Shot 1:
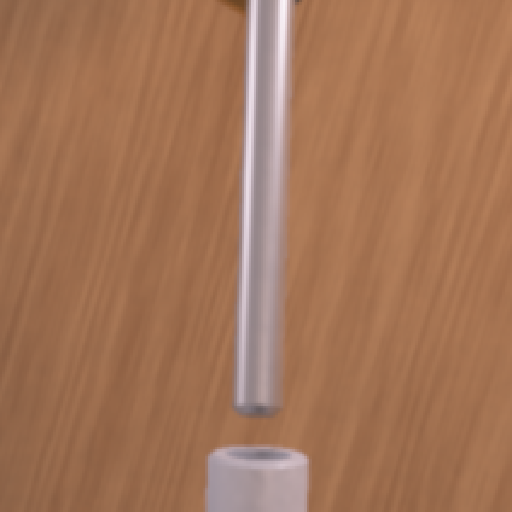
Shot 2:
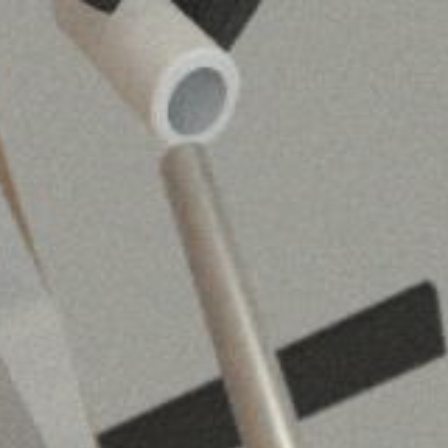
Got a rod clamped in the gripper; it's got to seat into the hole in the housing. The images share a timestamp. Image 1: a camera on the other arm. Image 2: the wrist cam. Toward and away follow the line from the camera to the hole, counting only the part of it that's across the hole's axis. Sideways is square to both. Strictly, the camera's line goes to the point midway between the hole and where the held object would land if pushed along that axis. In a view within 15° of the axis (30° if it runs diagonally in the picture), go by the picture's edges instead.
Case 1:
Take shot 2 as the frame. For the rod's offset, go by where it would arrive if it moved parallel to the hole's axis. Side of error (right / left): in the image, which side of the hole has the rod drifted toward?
Left

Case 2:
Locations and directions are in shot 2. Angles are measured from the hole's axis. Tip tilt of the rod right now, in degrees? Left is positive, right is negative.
-16°

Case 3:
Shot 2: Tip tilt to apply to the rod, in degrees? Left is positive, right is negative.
+16°

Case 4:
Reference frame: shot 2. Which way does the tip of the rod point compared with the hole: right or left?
Right
